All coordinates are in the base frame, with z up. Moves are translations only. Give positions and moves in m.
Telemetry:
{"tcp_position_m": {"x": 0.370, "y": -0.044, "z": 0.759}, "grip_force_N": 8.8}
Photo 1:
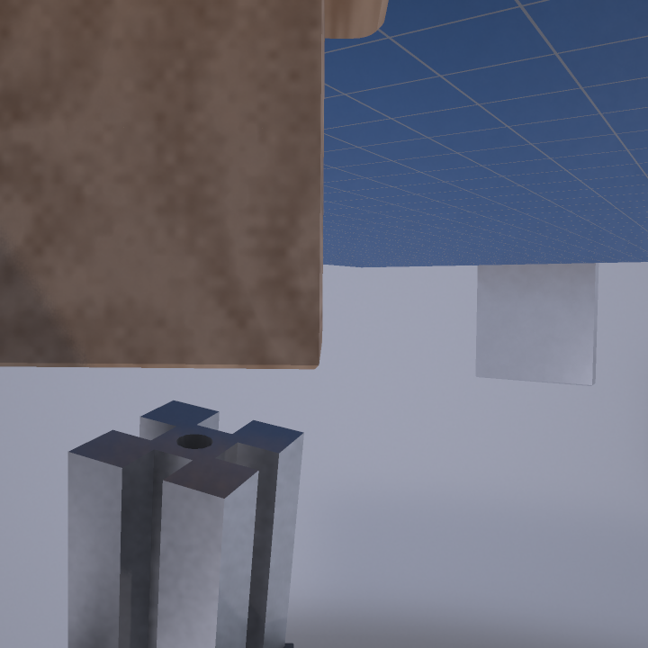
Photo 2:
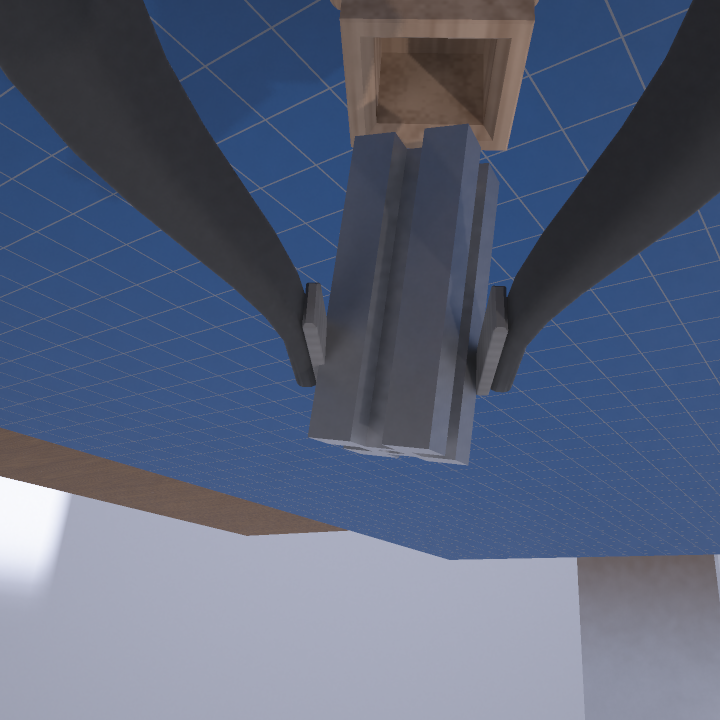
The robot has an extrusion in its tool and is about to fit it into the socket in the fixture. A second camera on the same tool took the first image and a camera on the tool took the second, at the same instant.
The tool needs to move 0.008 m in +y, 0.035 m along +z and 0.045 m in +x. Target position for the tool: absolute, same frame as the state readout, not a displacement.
{"x": 0.415, "y": -0.036, "z": 0.794}
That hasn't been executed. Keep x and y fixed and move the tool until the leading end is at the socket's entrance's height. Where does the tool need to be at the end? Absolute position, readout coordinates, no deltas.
{"x": 0.370, "y": -0.044, "z": 0.748}
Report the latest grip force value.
8.8 N
